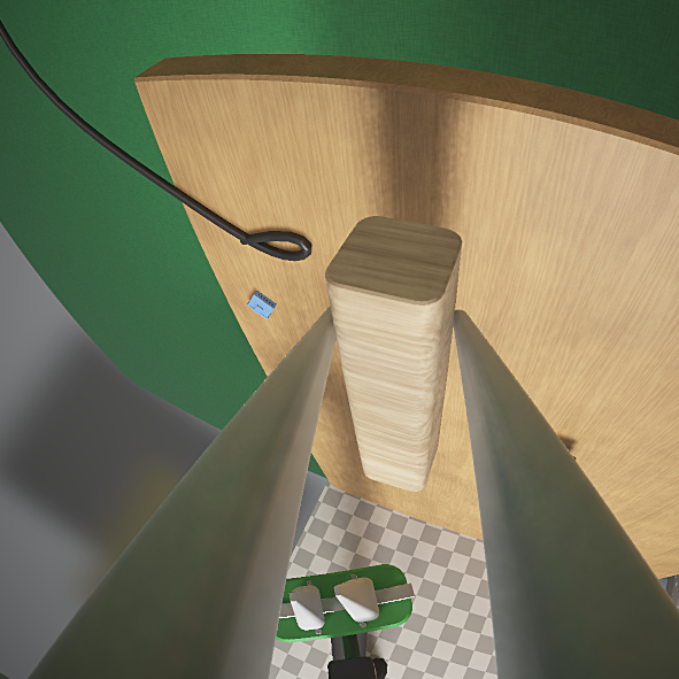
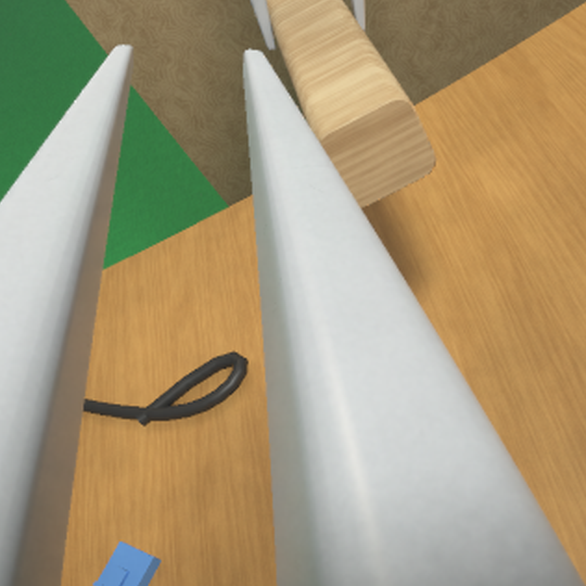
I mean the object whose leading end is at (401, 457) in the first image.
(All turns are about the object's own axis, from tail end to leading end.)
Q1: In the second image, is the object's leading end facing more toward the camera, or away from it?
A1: Toward
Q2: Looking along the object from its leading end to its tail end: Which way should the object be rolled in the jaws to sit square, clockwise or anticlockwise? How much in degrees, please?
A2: 17 degrees clockwise
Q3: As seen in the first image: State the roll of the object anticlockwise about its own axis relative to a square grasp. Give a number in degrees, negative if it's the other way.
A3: -17
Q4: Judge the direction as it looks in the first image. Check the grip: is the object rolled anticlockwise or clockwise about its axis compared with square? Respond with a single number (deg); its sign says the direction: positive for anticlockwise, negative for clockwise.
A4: -17
